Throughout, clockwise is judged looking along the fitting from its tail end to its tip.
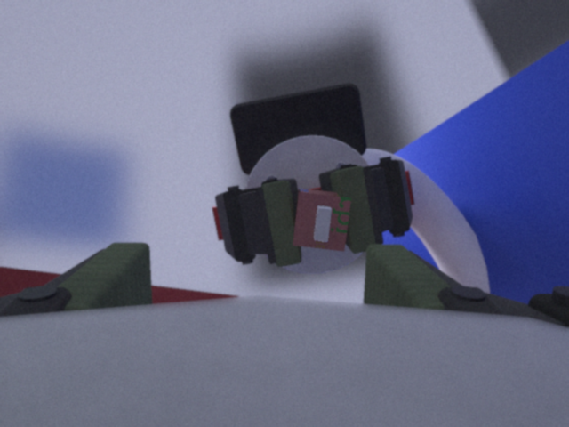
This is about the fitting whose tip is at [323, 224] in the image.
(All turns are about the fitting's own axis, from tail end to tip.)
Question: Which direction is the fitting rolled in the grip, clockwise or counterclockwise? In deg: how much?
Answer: counterclockwise, 17°
